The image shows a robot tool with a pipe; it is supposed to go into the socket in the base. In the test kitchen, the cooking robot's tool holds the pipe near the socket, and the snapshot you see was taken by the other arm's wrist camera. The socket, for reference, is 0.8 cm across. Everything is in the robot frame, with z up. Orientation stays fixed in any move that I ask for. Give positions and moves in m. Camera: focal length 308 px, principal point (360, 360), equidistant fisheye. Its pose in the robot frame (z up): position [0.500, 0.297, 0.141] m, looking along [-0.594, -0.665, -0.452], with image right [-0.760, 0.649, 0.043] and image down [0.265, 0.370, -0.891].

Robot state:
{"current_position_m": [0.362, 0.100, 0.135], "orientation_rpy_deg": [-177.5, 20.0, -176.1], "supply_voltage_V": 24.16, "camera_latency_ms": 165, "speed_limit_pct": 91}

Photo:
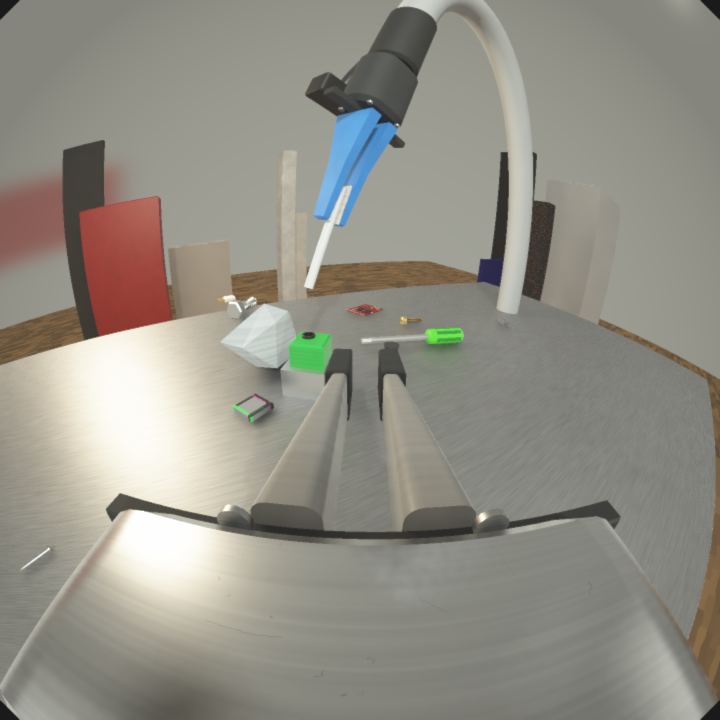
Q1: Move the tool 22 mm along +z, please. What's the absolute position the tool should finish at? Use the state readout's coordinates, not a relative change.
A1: [0.362, 0.100, 0.157]
